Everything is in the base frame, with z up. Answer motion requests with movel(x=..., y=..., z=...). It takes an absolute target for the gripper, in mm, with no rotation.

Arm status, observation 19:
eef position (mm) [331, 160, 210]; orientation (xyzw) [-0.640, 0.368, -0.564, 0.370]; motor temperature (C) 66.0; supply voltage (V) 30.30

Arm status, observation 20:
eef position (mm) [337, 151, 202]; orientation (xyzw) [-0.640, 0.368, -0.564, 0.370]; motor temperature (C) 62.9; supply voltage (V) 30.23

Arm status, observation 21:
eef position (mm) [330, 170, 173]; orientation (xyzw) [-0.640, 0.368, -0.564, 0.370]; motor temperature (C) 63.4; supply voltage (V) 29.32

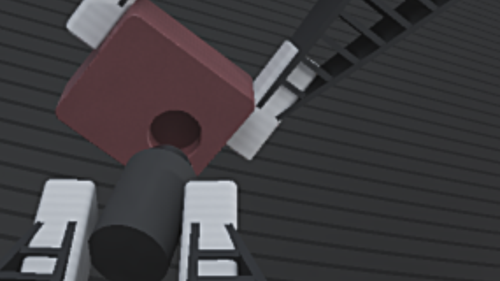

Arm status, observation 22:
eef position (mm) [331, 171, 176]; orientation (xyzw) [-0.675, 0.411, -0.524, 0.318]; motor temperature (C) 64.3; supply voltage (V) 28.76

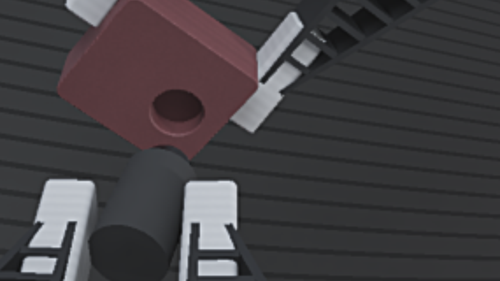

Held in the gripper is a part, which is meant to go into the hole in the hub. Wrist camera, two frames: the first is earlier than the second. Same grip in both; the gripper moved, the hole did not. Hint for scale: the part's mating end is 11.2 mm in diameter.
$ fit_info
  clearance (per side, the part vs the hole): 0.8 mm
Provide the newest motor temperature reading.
64.3 C
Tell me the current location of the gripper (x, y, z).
[331, 171, 176]
